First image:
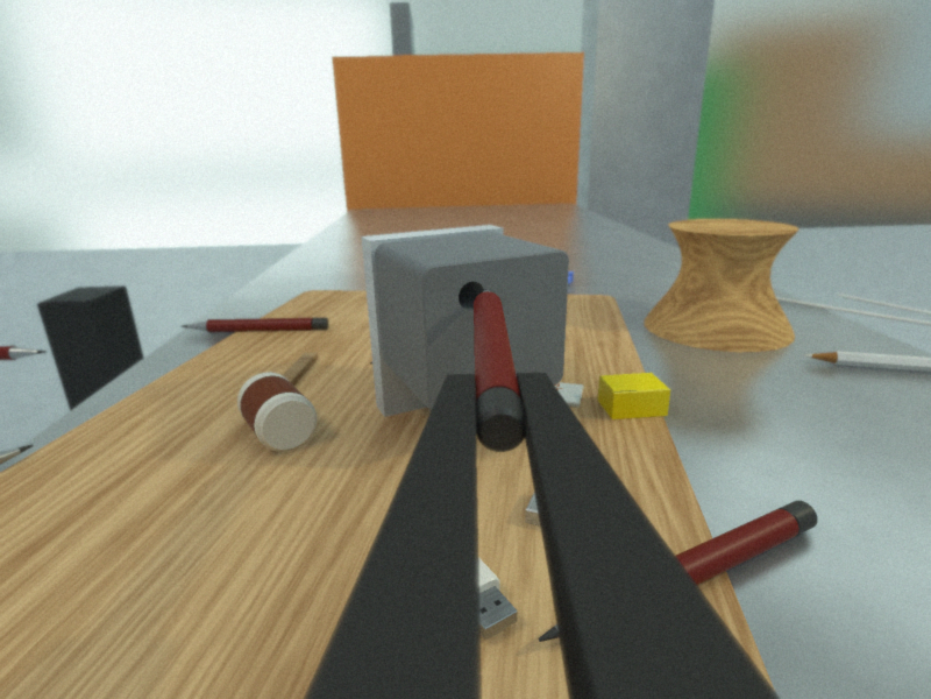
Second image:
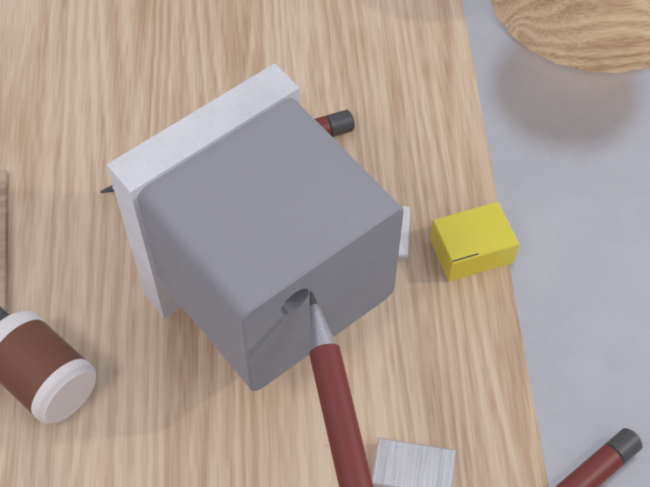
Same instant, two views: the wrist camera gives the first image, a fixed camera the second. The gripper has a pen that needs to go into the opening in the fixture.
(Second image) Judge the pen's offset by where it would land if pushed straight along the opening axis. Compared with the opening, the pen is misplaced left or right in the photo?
Right
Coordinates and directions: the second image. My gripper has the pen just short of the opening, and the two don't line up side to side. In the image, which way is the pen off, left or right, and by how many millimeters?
Right, 6.3 mm
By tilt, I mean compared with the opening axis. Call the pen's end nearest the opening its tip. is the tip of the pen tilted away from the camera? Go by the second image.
yes
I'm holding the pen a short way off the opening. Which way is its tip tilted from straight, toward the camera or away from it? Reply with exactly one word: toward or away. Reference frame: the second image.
away
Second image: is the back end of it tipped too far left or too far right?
left
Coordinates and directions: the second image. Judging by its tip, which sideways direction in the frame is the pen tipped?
Right
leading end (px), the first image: (486,290)
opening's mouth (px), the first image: (471,296)
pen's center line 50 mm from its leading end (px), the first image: (490,327)
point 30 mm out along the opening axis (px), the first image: (508,314)
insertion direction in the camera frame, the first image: [-0.44, -0.31, 0.84]
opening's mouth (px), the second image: (294,301)
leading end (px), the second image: (310,292)
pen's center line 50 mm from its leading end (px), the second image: (342,426)
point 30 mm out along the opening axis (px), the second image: (350,364)
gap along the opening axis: 1.3 mm
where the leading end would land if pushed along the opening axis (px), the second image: (308,289)
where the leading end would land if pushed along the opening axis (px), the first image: (484,289)
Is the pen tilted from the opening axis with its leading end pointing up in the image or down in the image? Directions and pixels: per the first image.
up
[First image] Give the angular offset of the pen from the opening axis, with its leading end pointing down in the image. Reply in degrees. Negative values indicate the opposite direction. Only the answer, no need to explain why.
-12.6
